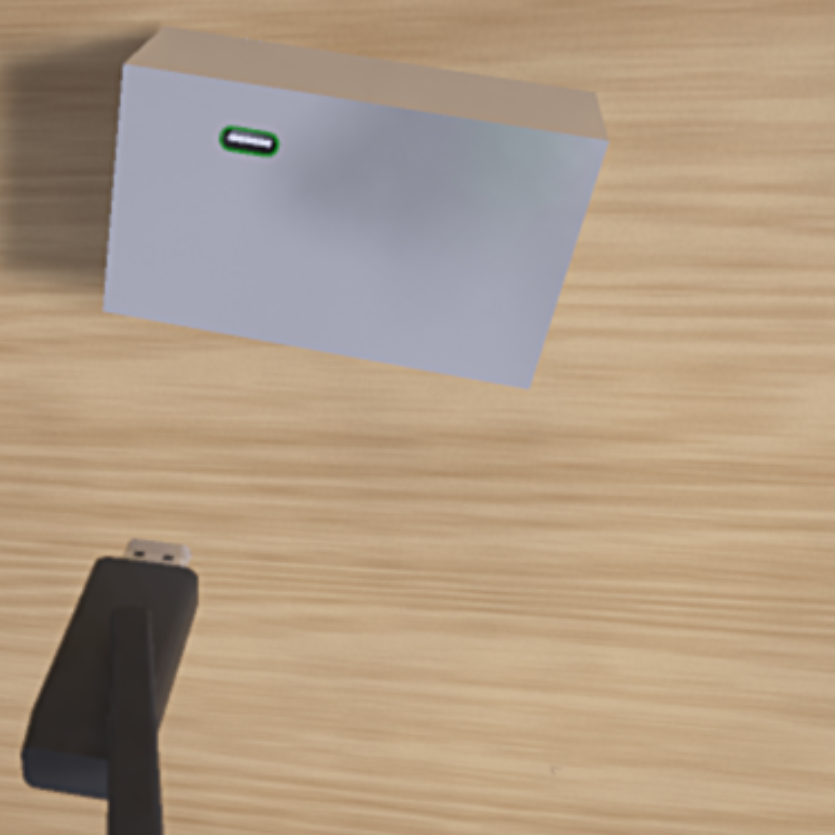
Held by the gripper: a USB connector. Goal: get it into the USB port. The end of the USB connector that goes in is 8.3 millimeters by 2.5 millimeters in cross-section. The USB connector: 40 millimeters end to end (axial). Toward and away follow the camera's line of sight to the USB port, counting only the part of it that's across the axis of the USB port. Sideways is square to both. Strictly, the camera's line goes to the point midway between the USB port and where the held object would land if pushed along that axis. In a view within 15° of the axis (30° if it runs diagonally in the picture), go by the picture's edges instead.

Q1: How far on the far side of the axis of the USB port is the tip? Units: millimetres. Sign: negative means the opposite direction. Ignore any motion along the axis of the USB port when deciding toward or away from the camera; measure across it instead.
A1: 27.2
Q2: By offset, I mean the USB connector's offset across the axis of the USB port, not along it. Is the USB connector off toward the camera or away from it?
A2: away
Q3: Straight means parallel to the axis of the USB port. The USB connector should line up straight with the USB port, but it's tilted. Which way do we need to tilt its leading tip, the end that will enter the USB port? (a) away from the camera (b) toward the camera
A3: a
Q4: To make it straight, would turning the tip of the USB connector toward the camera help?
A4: No
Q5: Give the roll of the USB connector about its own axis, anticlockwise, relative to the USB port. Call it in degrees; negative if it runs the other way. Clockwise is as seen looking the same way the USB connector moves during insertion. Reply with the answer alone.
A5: 5
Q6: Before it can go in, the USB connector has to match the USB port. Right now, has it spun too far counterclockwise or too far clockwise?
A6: counterclockwise
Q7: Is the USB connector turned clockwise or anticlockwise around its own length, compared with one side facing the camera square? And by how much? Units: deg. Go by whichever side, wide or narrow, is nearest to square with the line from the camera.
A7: 16° anticlockwise
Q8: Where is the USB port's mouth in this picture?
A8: [249, 141]
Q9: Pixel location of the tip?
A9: [159, 548]
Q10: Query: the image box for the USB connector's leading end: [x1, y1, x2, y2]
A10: [127, 537, 191, 559]
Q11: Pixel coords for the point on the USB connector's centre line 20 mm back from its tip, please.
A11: [121, 651]
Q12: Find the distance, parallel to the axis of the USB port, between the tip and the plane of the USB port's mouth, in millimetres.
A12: 73.6 mm
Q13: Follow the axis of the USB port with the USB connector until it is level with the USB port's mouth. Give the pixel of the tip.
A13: [248, 327]
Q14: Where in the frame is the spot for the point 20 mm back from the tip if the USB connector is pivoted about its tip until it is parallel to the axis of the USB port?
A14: [122, 639]
